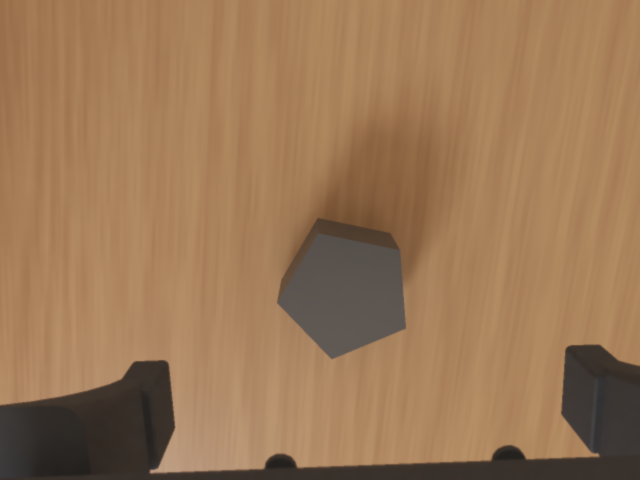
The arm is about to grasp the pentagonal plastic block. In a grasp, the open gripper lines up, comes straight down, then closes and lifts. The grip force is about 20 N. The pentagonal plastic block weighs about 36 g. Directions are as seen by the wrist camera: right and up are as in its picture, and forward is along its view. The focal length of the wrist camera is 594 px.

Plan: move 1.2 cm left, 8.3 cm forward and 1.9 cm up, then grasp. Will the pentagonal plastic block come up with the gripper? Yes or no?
Yes

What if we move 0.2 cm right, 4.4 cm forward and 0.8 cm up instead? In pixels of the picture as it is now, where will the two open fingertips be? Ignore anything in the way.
[215, 333] and [511, 322]

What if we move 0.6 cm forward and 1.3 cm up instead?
[179, 337] and [551, 323]
